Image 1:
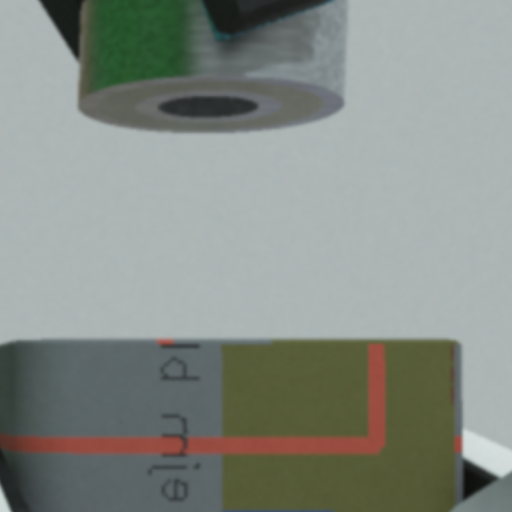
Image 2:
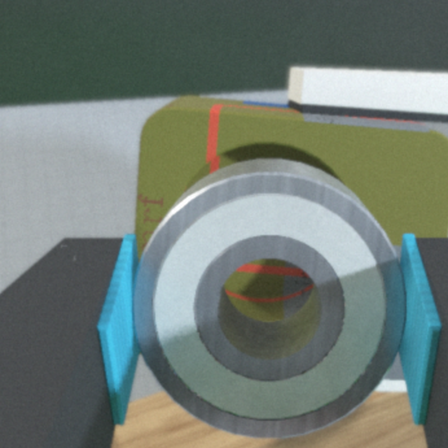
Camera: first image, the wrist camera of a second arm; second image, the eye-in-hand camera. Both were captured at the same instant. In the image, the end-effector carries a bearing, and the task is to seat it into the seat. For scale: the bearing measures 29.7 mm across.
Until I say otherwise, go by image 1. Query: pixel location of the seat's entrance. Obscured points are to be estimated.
(187, 348)
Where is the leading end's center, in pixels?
(207, 107)
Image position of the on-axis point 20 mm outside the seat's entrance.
(186, 175)
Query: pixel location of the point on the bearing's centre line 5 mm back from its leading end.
(209, 64)
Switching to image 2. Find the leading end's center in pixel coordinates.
(268, 277)
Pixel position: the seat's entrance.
(264, 234)
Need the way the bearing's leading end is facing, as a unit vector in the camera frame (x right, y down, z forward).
[-0.01, -0.12, 0.99]
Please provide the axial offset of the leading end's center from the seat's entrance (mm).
27.9
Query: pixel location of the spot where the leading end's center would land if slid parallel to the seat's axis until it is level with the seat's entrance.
(267, 220)
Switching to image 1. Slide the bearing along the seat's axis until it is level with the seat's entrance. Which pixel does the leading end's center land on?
(208, 348)
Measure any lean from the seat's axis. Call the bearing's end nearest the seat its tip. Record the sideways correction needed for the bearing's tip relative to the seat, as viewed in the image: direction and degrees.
Right, 2.5°
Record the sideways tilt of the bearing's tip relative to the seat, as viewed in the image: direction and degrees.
Left, 2.5°
